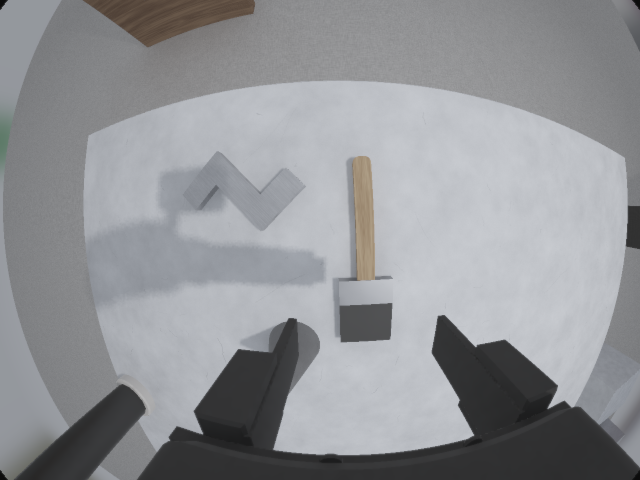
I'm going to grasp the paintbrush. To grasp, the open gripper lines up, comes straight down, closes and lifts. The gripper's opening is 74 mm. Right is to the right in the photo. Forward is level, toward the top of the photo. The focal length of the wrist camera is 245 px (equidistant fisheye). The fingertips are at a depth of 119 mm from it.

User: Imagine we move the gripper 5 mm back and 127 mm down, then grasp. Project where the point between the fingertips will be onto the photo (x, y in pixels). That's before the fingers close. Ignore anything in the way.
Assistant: (353, 281)

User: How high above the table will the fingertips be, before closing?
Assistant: 9 mm

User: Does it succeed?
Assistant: No.

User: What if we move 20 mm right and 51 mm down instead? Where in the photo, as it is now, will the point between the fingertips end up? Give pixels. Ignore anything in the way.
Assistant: (387, 303)

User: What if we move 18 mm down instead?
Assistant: (365, 324)
